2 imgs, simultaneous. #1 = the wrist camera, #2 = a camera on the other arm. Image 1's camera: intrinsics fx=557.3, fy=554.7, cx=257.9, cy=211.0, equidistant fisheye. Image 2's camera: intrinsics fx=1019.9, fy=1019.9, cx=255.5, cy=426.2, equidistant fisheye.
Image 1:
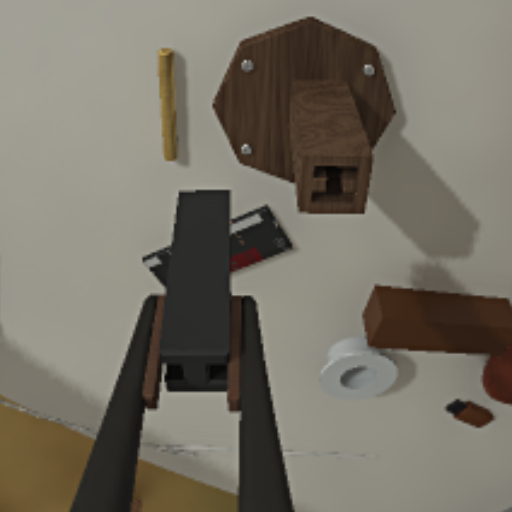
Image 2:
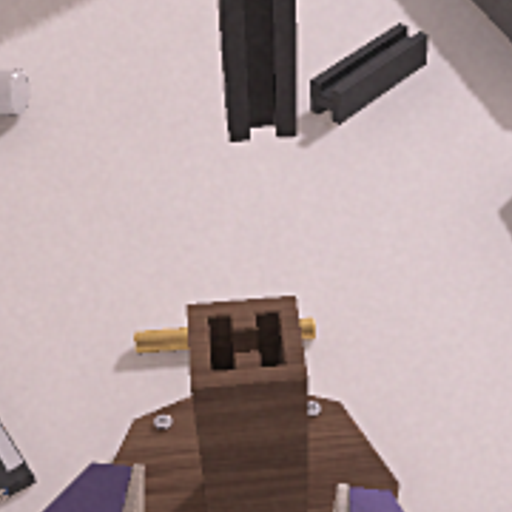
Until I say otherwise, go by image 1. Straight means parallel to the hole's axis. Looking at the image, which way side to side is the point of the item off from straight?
Left
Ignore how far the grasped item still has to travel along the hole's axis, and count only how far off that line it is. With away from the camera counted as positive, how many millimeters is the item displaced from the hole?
-10.5 mm
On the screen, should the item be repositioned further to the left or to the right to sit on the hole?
It should be repositioned further to the right.
